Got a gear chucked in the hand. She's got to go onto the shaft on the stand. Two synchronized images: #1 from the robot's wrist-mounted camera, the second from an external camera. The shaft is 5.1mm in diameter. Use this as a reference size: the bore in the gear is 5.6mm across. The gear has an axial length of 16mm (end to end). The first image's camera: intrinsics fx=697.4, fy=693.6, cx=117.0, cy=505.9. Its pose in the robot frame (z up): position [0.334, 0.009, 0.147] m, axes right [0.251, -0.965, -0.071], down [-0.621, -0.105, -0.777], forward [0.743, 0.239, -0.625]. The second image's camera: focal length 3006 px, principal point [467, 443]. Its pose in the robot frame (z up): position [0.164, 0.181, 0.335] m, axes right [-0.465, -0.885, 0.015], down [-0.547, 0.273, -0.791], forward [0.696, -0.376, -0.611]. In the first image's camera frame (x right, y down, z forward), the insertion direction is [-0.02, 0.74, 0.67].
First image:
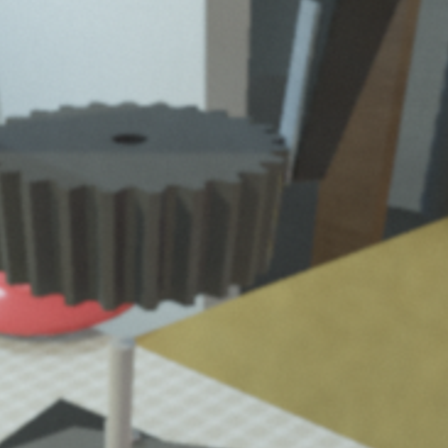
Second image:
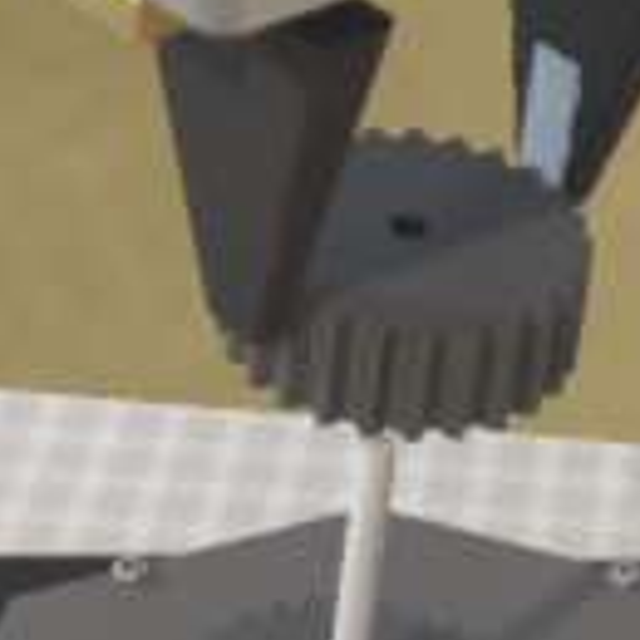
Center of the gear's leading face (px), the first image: [128, 245]
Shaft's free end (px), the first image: [121, 342]
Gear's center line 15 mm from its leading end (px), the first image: [129, 147]
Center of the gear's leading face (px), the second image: [396, 330]
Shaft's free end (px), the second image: [378, 442]
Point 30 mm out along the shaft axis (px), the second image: [403, 255]
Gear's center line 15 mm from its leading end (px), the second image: [408, 234]
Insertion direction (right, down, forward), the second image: [-0.12, 0.79, 0.59]
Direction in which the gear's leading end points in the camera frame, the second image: [-0.11, 0.79, 0.61]
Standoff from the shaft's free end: 18.0 mm
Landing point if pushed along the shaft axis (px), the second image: [382, 441]
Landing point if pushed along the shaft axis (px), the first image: [125, 342]
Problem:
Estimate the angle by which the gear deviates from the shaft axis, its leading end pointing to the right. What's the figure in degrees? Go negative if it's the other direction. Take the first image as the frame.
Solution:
1
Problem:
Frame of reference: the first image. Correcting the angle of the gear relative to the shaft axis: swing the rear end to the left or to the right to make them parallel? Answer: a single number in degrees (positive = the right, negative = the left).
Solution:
1
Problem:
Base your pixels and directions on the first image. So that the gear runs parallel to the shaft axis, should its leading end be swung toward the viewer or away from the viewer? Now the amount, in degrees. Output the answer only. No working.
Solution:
0°
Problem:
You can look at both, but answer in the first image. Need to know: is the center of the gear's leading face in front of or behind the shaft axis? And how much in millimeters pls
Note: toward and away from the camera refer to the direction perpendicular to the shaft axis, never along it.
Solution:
0.0 mm
